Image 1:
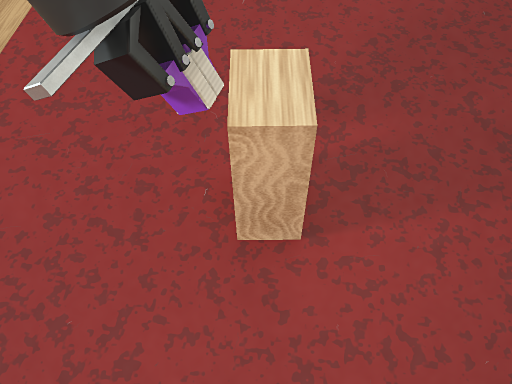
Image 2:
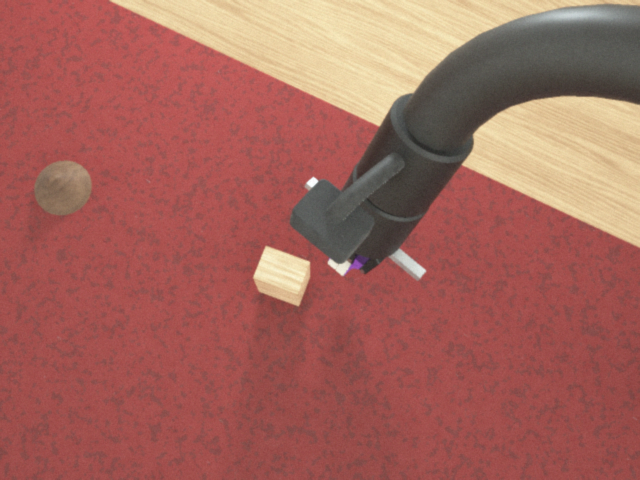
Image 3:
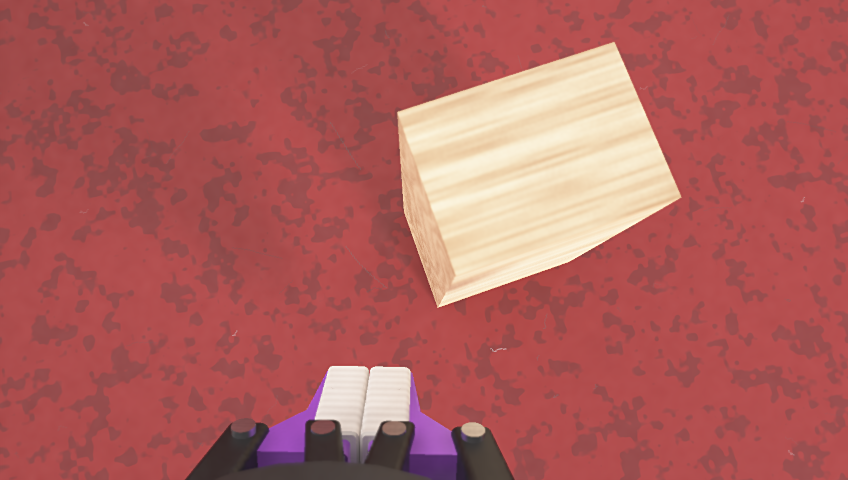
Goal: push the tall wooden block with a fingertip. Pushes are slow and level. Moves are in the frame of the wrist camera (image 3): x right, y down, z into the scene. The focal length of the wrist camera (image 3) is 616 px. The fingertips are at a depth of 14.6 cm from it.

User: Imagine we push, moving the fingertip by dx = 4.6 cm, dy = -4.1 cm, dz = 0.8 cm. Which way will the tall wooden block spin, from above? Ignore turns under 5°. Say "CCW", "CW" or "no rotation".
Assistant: CCW
